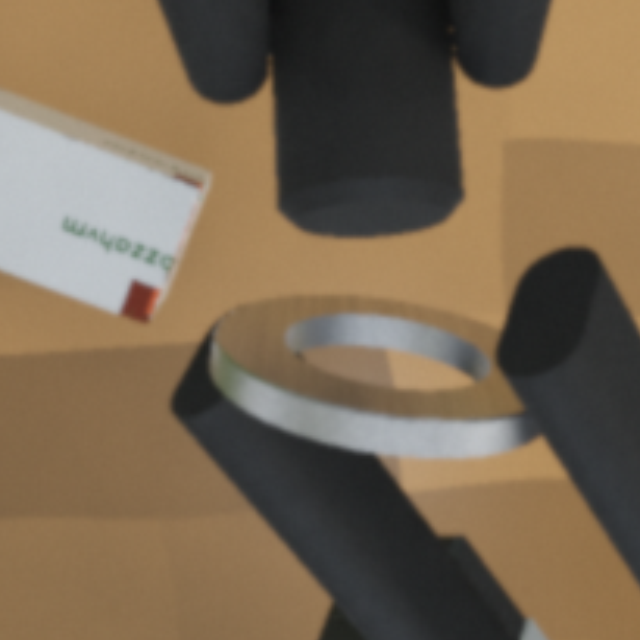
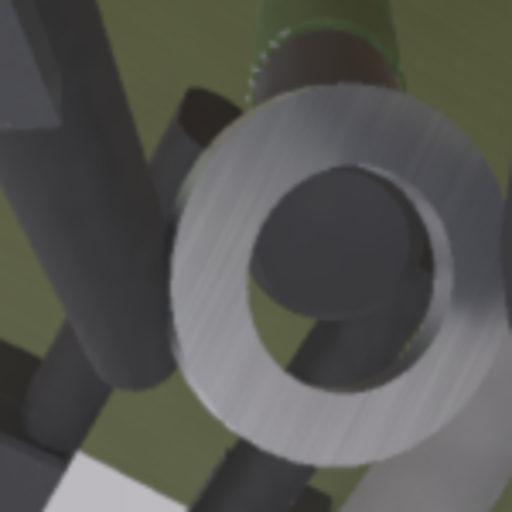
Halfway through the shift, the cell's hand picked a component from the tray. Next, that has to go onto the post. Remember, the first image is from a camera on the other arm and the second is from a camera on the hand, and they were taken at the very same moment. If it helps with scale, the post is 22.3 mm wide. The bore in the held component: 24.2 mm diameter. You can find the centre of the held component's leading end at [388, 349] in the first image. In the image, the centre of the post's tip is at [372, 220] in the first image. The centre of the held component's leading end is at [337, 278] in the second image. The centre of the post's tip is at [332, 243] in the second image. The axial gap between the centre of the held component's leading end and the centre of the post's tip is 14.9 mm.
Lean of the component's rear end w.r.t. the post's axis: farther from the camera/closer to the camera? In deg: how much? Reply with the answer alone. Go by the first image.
farther, 27°
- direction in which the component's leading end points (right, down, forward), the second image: [-0.43, -0.24, 0.87]
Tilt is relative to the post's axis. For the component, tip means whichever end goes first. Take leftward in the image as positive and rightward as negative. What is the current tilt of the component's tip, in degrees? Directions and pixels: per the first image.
-12°
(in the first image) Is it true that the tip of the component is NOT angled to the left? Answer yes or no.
yes
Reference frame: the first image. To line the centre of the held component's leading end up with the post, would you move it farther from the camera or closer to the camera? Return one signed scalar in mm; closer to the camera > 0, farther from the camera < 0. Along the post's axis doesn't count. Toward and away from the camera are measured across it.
2.2
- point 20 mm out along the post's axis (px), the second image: [335, 319]
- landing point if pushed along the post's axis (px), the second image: [335, 224]
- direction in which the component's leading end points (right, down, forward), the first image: [0.15, -0.97, -0.20]
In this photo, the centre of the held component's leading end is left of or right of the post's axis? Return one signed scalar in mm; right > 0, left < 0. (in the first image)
1.0
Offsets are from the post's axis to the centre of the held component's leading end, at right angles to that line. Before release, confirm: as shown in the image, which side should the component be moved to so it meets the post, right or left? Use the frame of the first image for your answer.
Left
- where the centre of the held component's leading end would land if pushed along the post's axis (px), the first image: [380, 224]
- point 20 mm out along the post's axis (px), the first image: [382, 391]
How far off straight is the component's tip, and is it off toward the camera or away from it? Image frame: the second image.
17°, away from the camera
